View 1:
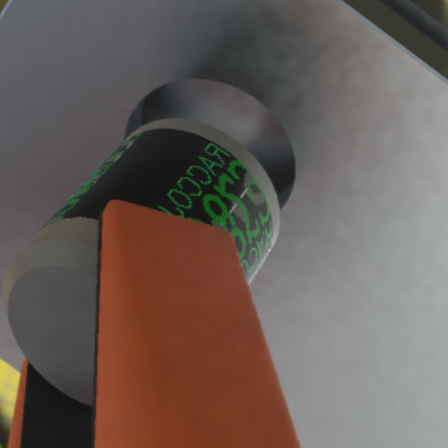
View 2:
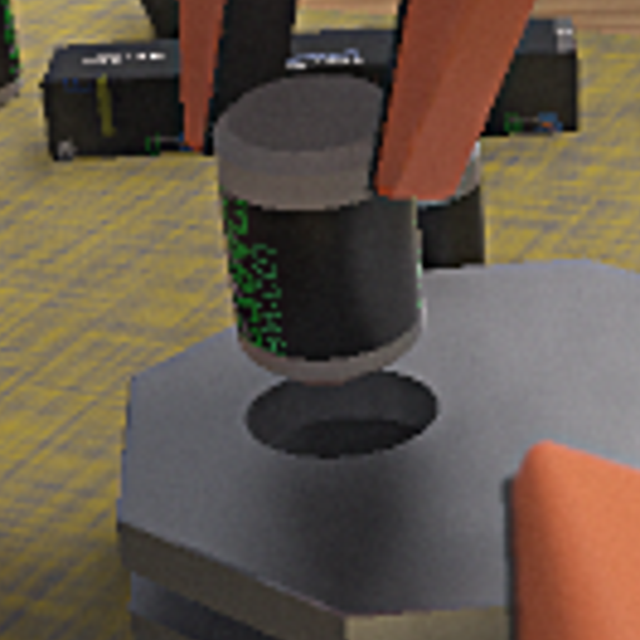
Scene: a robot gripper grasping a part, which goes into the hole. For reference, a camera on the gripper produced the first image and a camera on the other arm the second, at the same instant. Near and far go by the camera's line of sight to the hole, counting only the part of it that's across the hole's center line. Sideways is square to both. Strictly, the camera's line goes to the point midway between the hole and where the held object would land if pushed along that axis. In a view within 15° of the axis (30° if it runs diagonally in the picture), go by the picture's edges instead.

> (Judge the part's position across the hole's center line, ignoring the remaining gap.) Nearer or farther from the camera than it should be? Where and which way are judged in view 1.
nearer

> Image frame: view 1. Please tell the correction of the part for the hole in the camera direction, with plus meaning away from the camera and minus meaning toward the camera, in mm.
+1.5 mm

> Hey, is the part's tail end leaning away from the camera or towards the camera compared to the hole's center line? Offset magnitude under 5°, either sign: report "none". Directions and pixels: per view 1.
none

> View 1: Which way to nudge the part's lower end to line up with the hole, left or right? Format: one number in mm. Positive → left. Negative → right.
1.3

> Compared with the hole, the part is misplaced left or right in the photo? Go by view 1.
Right

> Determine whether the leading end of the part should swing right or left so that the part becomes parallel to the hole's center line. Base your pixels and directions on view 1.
Left

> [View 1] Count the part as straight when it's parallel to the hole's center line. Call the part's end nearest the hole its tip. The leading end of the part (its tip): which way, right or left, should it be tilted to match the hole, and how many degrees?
Left, 6°
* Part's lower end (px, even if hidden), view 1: (200, 190)
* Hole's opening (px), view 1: (207, 158)
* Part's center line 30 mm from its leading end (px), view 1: (90, 331)
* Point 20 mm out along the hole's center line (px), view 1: (162, 240)
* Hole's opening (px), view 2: (341, 411)
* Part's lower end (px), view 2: (332, 340)
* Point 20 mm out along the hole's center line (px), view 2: (329, 266)
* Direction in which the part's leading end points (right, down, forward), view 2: [0.07, 0.78, 0.62]
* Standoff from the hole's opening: 9.1 mm
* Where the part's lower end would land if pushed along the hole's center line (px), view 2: (337, 405)
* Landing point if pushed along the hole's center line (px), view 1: (219, 155)

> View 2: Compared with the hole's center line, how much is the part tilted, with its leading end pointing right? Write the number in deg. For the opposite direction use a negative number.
1

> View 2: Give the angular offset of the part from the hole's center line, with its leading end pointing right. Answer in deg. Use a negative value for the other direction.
1
